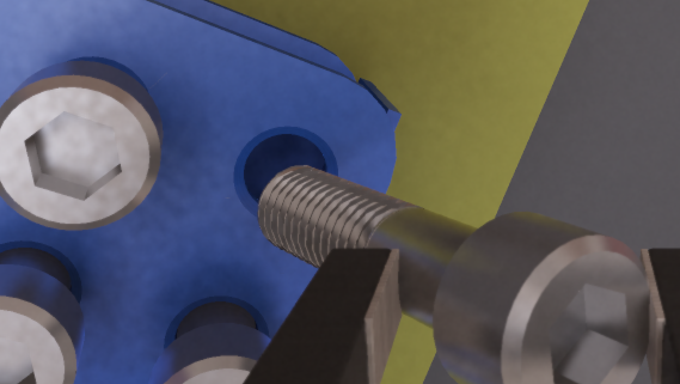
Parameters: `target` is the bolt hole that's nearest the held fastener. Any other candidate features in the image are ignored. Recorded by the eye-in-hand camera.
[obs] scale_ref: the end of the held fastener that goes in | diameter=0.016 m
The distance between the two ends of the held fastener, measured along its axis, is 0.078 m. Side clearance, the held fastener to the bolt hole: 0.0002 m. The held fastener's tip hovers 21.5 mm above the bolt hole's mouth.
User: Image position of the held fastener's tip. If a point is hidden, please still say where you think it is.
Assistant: (296, 207)
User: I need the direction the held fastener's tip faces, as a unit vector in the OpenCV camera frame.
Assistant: [-0.65, -0.15, 0.75]
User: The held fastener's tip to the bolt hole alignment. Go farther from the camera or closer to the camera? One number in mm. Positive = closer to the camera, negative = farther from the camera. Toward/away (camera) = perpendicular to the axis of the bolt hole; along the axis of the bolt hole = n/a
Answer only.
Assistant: 0
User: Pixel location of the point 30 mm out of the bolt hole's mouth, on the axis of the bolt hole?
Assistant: (302, 221)
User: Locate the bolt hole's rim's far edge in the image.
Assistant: (299, 212)
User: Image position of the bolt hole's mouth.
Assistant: (286, 175)
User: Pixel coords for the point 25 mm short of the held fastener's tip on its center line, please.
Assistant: (367, 239)
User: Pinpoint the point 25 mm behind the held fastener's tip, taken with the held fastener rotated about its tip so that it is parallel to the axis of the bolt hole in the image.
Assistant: (312, 254)
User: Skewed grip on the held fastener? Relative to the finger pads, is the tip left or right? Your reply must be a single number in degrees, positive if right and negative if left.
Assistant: -40.2
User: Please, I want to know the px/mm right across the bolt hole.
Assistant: 5.2
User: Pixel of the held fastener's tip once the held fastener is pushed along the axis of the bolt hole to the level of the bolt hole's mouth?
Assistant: (286, 176)
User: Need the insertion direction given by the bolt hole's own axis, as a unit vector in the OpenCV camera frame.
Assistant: [-0.33, -0.23, 0.92]
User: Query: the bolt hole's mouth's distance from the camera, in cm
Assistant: 20.5 cm
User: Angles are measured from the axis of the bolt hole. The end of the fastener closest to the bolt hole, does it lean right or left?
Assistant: It leans left.
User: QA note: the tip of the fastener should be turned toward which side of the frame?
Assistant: Right
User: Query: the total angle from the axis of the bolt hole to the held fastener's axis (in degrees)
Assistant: 21.0
